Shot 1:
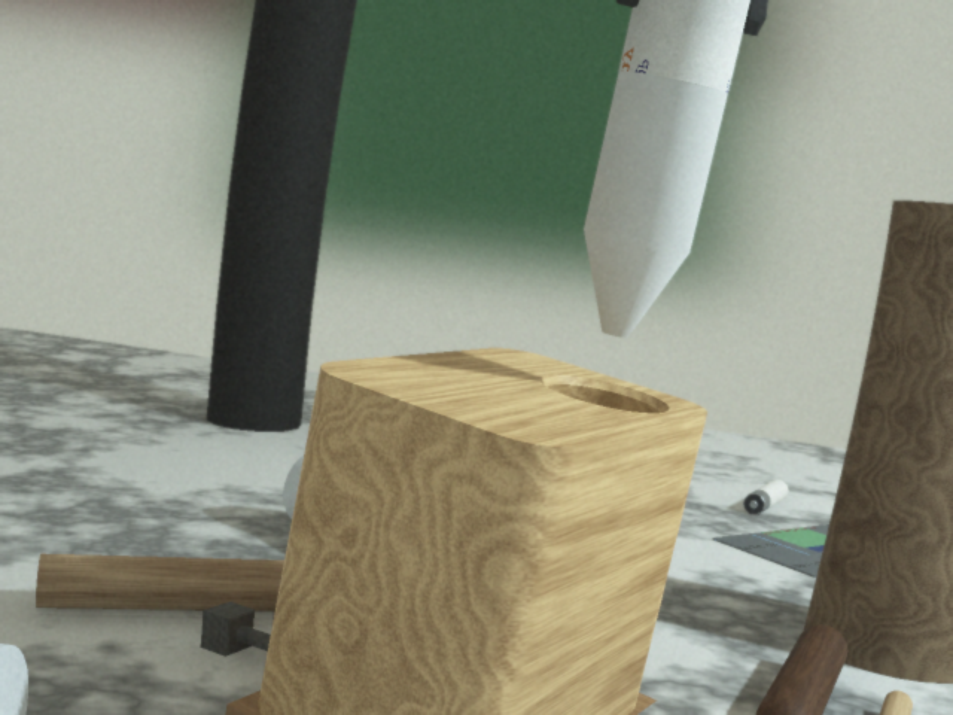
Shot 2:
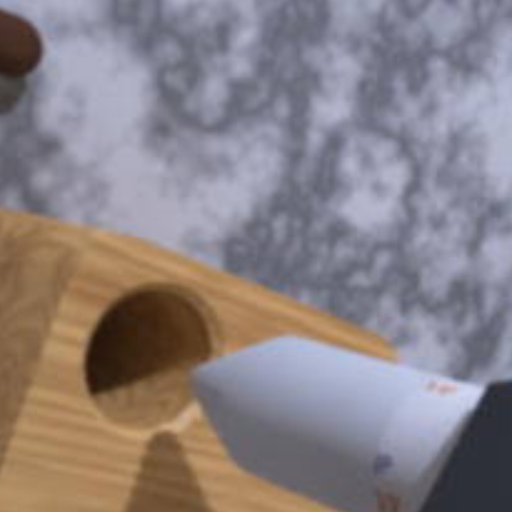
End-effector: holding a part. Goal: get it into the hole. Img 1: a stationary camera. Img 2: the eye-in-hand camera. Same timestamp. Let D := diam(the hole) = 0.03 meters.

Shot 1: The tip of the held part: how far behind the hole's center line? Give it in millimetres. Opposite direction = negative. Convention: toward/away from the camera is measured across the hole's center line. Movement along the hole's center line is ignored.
-1
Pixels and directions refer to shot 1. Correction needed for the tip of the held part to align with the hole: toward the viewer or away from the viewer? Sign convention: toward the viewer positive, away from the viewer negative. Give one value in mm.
-1
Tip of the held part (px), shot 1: (614, 334)
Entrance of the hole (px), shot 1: (604, 393)
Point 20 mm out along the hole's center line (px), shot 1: (621, 318)
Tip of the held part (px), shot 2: (203, 380)
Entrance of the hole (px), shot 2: (156, 362)
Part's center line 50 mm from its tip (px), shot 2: (375, 440)
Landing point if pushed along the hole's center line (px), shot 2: (159, 365)
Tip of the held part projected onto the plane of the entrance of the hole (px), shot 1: (601, 393)
